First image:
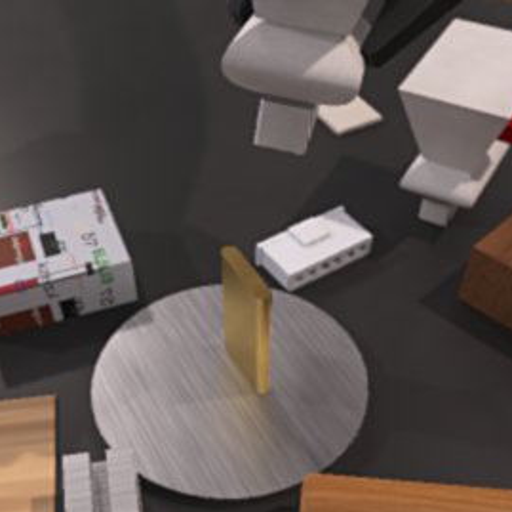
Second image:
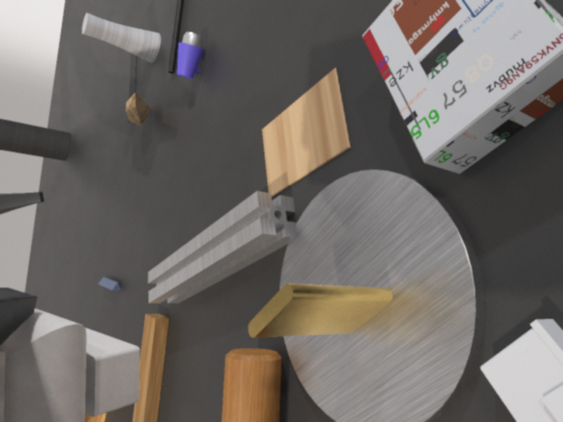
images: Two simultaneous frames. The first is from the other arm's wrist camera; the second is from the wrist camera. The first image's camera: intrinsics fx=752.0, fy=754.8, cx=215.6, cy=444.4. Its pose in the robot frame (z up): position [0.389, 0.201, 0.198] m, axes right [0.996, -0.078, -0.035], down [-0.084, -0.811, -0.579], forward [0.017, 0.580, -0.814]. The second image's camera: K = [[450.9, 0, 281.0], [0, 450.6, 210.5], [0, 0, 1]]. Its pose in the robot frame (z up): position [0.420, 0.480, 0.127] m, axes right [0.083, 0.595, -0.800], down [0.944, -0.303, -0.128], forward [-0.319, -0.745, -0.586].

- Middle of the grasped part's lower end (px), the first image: (288, 126)
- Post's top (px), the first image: (245, 272)
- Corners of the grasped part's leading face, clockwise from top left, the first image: (274, 100), (319, 109), (304, 155), (253, 144)
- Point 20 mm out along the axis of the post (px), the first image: (245, 215)
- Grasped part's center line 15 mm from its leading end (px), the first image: (300, 59)
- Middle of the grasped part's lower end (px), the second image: (101, 358)
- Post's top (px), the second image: (269, 311)
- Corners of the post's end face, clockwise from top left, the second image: (288, 280), (294, 296), (251, 340), (247, 325)
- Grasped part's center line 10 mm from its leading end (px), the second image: (57, 369)
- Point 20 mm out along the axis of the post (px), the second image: (208, 311)
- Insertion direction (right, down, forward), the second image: [0.80, 0.13, 0.59]
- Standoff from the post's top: 46.8 mm
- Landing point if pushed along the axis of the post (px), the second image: (267, 348)
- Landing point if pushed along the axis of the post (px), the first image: (281, 274)

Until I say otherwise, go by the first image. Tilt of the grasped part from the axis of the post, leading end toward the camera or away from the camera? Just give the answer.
Toward

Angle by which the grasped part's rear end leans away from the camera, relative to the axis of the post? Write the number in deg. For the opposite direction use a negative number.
+12

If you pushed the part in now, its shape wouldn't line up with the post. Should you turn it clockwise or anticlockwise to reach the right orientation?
Turn it anticlockwise.

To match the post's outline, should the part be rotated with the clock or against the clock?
against

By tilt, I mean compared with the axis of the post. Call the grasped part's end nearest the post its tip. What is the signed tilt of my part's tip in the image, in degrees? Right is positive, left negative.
-9°

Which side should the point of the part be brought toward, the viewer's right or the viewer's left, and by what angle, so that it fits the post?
The viewer's right, 9°

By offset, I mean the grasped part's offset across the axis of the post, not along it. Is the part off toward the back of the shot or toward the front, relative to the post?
Toward the front

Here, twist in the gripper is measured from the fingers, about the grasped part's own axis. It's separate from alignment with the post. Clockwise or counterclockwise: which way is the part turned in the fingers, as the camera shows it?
counterclockwise

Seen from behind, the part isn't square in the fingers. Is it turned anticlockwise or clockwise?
anticlockwise

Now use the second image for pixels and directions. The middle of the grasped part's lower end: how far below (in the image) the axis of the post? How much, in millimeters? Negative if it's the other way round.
+10.3

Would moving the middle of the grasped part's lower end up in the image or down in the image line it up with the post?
Up
